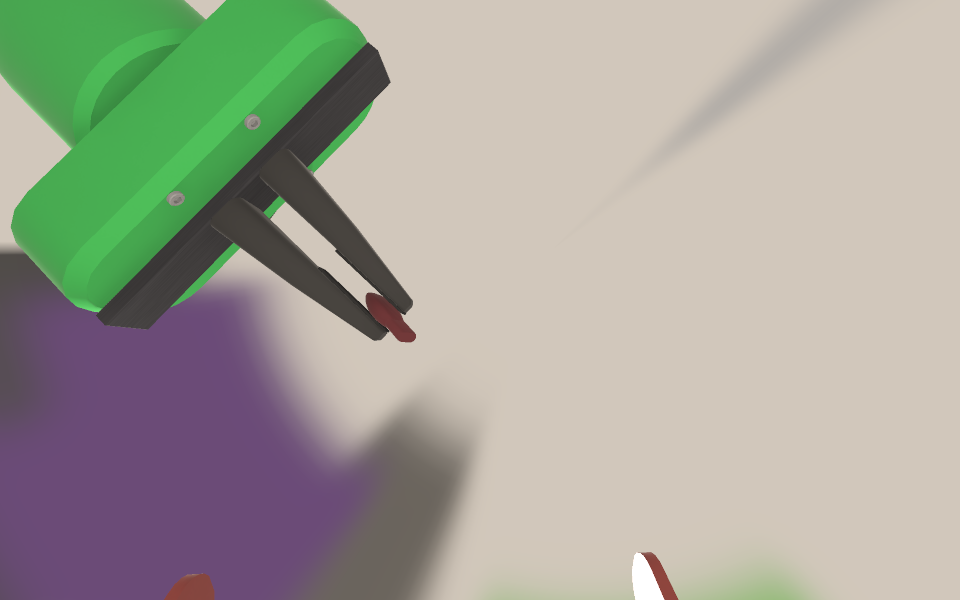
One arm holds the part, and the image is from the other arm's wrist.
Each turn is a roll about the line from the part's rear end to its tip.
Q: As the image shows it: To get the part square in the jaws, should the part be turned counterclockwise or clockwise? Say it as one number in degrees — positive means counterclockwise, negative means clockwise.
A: -25
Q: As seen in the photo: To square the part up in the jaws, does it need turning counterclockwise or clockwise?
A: Clockwise
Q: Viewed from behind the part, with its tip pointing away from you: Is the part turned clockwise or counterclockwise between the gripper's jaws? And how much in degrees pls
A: Clockwise, 25°
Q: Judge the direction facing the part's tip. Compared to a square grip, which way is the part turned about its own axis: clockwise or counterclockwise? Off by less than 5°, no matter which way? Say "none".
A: Counterclockwise
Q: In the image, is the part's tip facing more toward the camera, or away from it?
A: Toward
